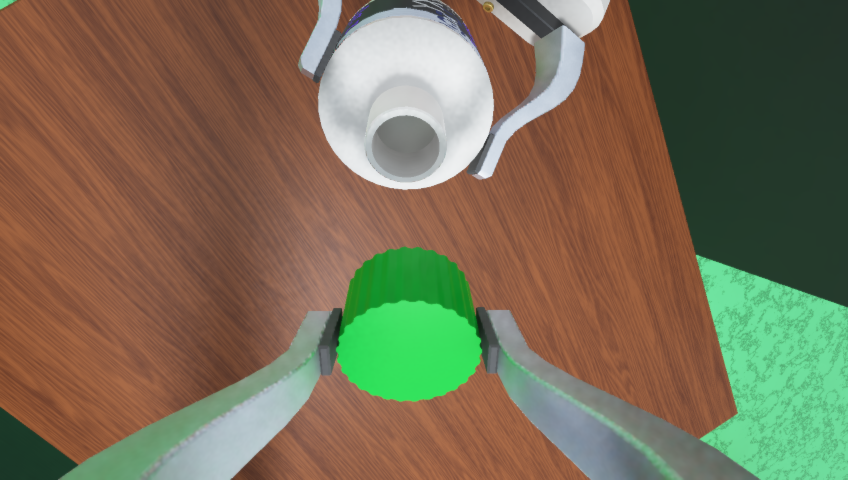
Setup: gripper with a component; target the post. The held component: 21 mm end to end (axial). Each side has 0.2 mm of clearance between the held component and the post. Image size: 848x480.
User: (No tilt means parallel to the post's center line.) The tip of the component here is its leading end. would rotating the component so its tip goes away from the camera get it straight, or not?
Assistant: no
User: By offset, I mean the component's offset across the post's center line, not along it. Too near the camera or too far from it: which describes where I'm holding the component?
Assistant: Too far from it.
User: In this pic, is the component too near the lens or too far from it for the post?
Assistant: Too far
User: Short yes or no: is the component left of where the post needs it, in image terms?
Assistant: No
